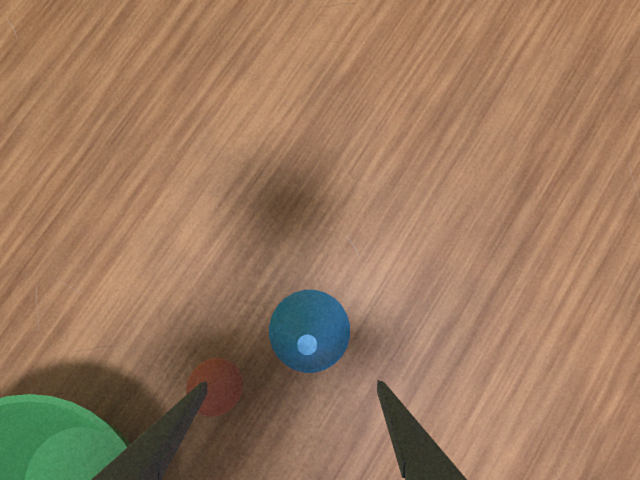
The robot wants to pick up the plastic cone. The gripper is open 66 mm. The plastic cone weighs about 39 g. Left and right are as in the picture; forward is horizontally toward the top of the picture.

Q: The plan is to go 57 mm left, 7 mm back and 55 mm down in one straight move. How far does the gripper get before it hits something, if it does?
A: All the way
